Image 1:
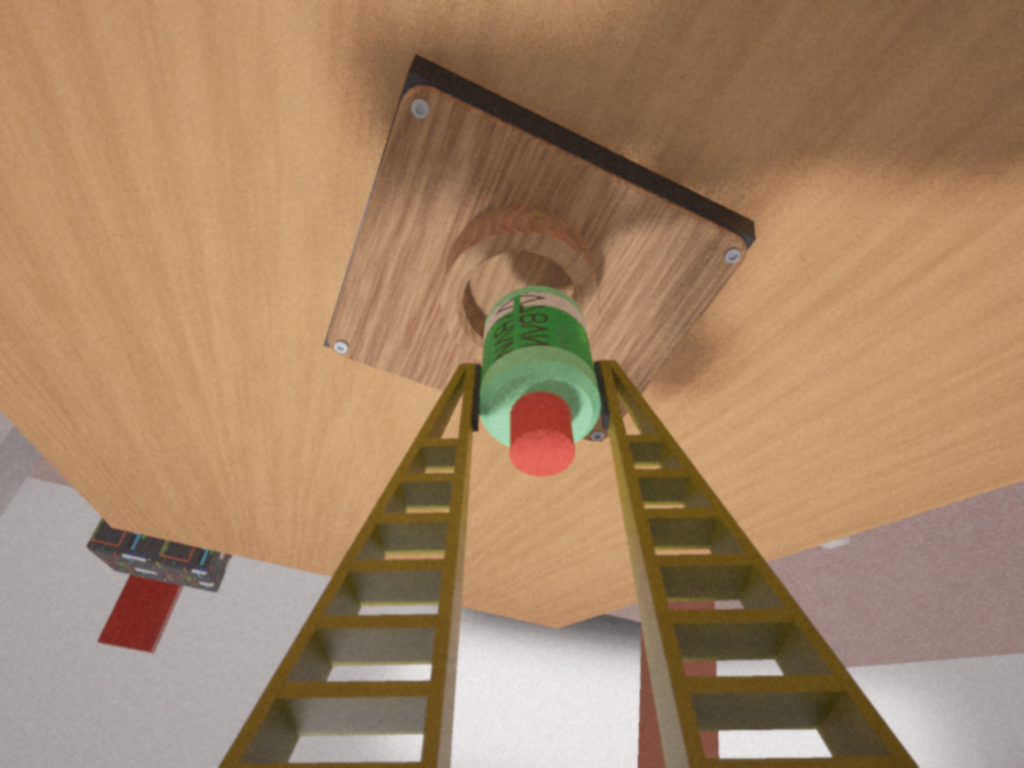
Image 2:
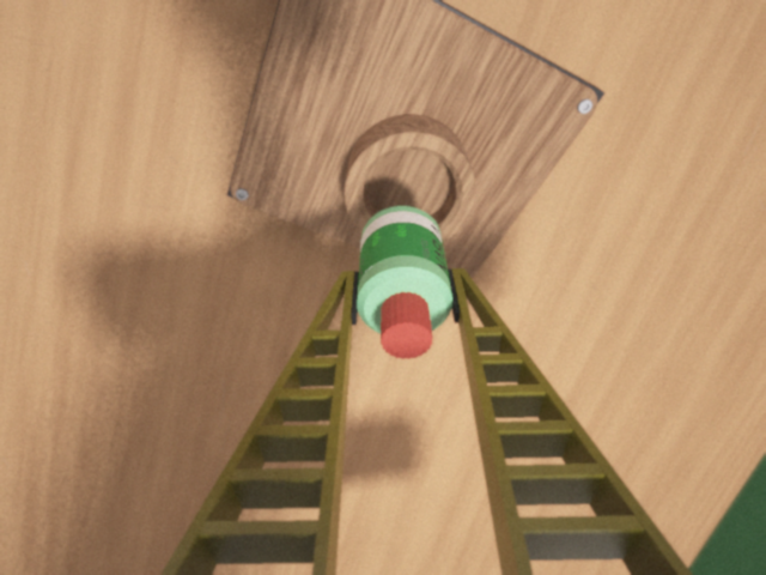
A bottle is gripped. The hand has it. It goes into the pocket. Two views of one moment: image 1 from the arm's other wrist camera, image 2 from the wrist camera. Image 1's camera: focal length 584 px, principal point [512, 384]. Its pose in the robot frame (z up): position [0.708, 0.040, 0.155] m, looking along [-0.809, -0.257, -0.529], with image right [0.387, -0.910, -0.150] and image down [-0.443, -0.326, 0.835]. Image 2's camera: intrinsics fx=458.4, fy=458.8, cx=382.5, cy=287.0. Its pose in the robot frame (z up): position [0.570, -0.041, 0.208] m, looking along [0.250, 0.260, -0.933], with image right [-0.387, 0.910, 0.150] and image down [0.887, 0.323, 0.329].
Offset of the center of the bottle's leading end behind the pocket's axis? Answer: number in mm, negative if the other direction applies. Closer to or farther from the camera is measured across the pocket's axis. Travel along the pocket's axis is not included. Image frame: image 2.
4.8
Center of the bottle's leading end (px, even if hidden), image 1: [534, 326]
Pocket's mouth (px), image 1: [520, 307]
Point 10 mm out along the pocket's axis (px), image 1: [520, 325]
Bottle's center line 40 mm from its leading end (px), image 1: [540, 427]
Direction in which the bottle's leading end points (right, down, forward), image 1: [0.00, -0.61, 0.79]
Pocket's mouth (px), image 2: [409, 197]
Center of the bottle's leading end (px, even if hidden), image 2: [401, 238]
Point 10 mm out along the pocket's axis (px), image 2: [411, 211]
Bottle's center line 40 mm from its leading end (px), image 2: [405, 320]
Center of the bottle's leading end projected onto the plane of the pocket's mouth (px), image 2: [399, 210]
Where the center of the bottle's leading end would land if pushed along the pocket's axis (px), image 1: [532, 291]
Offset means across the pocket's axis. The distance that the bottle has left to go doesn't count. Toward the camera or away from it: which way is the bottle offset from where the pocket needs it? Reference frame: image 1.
Toward
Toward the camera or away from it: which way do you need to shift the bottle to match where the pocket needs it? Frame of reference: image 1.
Away
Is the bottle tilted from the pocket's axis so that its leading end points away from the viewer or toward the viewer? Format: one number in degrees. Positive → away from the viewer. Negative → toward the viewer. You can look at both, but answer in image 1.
1
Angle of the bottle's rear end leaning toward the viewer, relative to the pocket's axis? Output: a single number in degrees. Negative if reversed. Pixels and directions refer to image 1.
1
